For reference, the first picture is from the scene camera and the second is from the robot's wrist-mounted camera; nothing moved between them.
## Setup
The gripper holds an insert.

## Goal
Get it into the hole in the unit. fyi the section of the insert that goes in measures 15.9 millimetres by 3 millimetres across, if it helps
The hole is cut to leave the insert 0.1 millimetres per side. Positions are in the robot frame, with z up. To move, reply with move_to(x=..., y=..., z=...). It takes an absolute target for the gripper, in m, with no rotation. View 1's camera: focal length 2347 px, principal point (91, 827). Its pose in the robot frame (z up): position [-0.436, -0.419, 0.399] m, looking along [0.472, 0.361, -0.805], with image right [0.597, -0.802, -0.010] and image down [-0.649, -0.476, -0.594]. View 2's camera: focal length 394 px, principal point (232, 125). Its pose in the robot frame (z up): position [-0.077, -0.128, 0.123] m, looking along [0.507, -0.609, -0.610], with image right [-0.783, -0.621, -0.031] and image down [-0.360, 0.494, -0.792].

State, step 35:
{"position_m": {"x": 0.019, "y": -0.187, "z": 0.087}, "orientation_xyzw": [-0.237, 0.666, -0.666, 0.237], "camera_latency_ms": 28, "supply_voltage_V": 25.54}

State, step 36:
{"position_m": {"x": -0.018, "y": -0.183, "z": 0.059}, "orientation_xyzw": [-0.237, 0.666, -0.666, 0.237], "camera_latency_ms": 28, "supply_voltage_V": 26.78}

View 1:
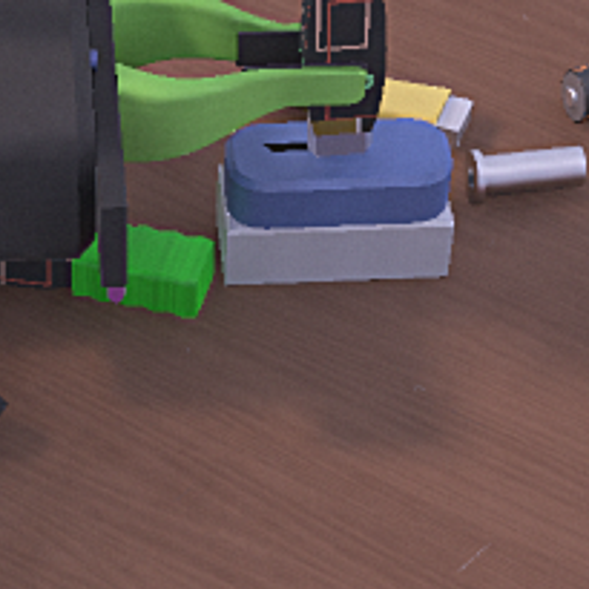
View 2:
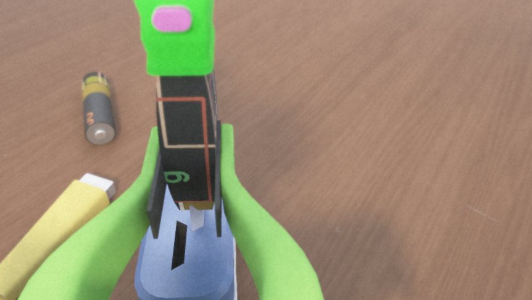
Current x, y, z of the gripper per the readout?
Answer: {"x": -0.018, "y": -0.183, "z": 0.059}
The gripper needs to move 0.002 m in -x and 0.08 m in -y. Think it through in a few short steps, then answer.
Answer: Now at {"x": -0.018, "y": -0.183, "z": 0.059}
Move by {"x": -0.002, "y": -0.080, "z": 0.000}
x: -0.018 - 0.002 = -0.020
y: -0.183 - 0.080 = -0.263
z: 0.059 + 0.000 = 0.059
Answer: move_to(x=-0.020, y=-0.263, z=0.059)
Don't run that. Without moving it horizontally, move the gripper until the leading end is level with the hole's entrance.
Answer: move_to(x=-0.018, y=-0.183, z=0.057)
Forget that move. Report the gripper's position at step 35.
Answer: {"x": 0.019, "y": -0.187, "z": 0.087}
